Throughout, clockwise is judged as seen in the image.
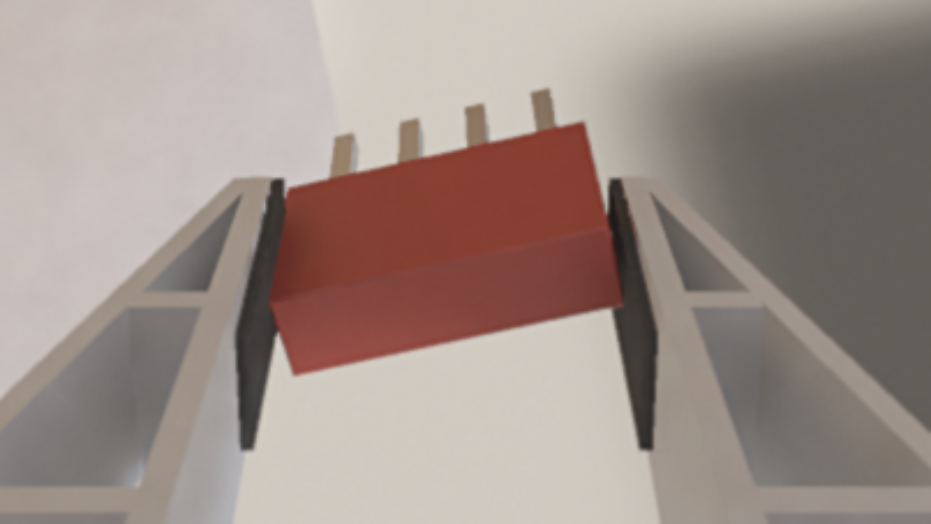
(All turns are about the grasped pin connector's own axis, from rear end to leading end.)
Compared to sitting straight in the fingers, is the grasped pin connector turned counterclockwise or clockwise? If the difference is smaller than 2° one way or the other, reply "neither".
Counterclockwise
